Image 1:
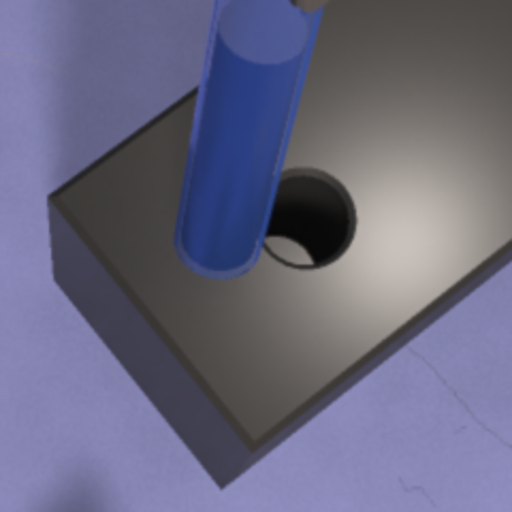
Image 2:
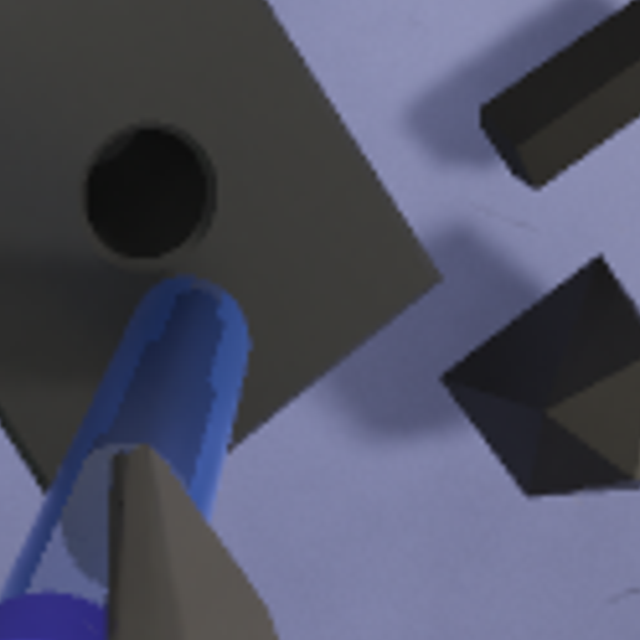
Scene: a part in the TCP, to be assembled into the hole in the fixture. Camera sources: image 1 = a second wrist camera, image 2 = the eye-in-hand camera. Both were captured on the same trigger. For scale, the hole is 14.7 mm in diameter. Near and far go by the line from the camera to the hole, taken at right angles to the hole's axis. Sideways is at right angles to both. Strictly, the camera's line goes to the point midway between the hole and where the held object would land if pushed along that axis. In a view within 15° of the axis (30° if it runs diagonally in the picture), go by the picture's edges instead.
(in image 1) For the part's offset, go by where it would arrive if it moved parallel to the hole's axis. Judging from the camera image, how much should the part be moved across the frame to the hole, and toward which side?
11.1 mm toward the right

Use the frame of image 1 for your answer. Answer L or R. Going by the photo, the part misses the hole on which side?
L

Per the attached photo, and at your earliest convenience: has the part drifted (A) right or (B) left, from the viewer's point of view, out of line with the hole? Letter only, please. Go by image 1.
B

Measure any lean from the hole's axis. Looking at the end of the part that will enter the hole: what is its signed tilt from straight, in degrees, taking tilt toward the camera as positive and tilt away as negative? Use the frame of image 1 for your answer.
19°

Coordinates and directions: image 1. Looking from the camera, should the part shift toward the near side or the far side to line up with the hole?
Far side

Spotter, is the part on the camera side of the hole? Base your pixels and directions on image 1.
Yes
